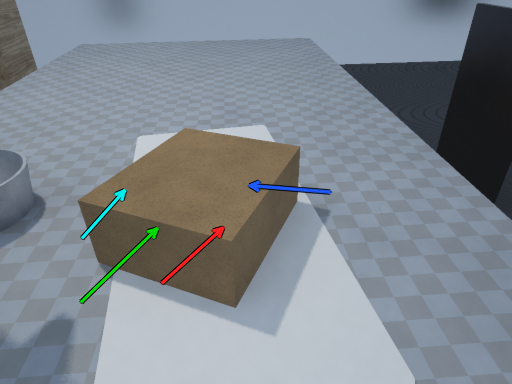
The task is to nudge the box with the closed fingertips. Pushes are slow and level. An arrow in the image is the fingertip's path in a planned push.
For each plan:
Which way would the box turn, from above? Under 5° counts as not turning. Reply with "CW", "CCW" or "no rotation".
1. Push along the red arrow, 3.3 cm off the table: CCW
